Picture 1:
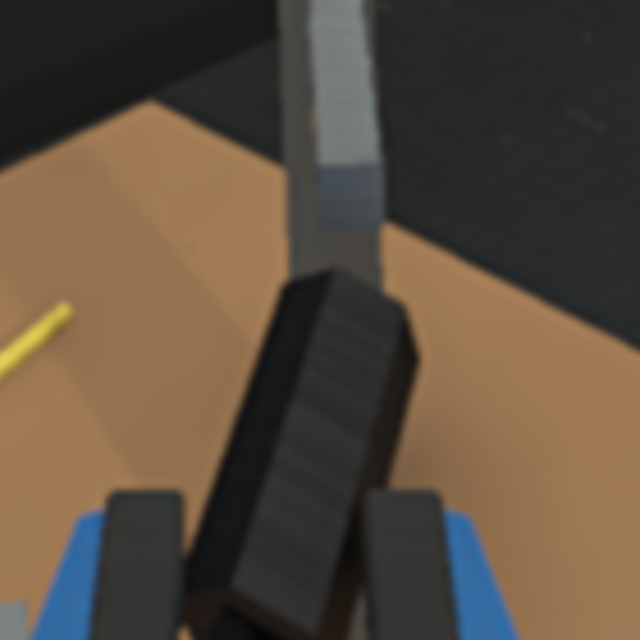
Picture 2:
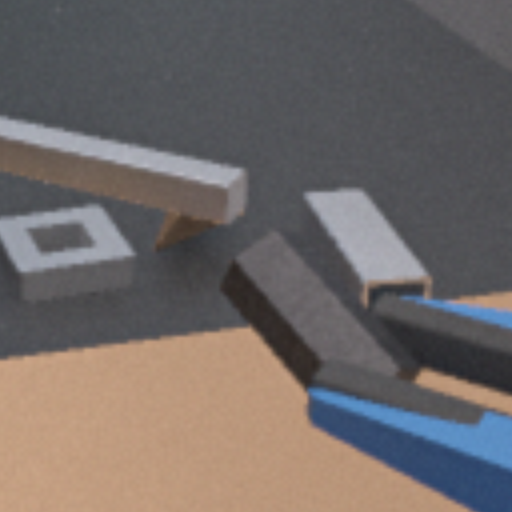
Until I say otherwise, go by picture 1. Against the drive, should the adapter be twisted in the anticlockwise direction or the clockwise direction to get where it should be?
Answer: anticlockwise
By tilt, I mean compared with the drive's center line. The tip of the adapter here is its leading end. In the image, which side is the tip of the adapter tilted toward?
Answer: Right
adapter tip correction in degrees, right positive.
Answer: -22
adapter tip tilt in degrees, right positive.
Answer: 22
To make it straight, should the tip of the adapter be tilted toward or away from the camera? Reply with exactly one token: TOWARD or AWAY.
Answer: AWAY
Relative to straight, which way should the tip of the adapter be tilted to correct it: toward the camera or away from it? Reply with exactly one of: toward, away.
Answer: away
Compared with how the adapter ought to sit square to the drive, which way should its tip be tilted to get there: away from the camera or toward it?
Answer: Away from the camera
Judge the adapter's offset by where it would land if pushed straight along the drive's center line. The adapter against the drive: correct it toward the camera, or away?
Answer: toward the camera
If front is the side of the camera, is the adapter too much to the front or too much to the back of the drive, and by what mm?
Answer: Too much to the back, 8.9 mm.
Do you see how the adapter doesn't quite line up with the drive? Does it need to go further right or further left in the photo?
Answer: It needs to go further right.
